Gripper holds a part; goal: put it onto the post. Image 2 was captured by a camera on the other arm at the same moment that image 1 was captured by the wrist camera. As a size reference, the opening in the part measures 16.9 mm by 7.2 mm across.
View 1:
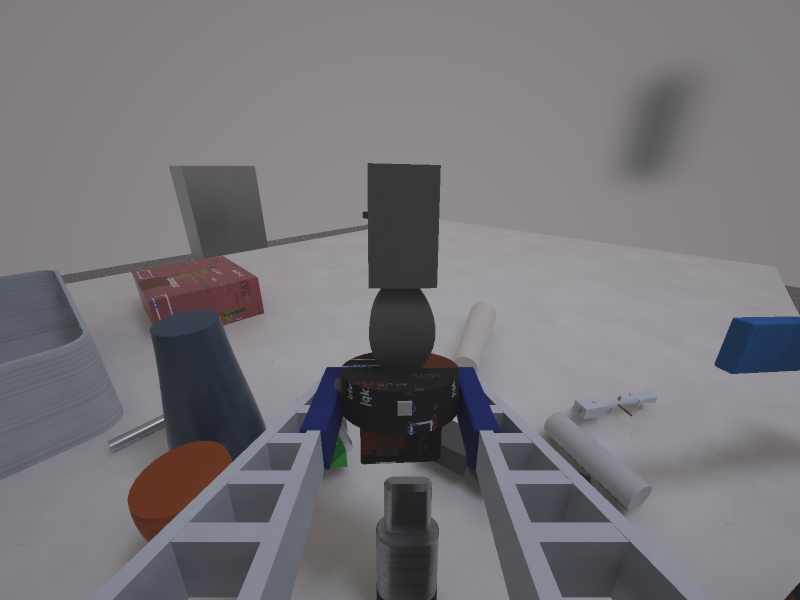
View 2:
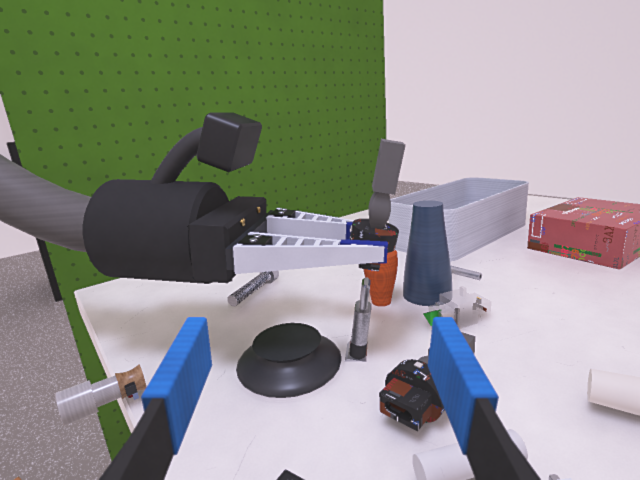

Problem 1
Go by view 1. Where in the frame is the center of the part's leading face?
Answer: (399, 448)
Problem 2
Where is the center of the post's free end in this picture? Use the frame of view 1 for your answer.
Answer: (408, 480)
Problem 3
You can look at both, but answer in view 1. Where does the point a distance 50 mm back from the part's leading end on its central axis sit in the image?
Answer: (401, 290)
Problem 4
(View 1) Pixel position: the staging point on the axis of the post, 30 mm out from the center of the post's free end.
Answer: (409, 397)
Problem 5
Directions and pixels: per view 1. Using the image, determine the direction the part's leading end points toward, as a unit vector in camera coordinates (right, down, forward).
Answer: [-0.01, 0.98, 0.18]
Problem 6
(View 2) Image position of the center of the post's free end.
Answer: (366, 281)
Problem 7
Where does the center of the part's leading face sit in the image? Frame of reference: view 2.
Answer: (368, 263)
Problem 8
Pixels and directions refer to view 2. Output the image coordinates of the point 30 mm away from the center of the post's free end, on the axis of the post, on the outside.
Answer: (371, 240)
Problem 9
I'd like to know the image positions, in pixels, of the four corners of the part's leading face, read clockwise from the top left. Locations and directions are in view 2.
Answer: (358, 255), (377, 258), (379, 271), (358, 268)
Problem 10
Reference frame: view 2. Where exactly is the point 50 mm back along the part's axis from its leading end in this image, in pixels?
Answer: (382, 192)
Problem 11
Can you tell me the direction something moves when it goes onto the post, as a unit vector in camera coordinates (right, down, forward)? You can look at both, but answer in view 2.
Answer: [-0.07, 0.94, 0.32]
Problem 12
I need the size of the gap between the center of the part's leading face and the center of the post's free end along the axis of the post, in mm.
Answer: 12.3 mm
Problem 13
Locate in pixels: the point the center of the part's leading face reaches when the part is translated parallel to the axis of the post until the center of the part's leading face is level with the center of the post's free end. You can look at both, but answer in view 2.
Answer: (366, 279)
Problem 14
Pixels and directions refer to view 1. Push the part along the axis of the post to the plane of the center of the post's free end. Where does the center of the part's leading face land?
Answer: (399, 480)
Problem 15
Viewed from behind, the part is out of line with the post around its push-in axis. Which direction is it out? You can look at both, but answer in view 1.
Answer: Counterclockwise
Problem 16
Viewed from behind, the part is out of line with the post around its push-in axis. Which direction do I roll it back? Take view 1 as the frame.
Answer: Clockwise
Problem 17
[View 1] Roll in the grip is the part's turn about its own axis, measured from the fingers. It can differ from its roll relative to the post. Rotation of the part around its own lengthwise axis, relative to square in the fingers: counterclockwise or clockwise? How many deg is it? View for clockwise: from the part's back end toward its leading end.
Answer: Counterclockwise, 4 degrees
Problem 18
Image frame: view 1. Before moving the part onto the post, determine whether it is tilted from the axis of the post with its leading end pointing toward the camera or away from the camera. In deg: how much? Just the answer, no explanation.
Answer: Toward, 4 degrees
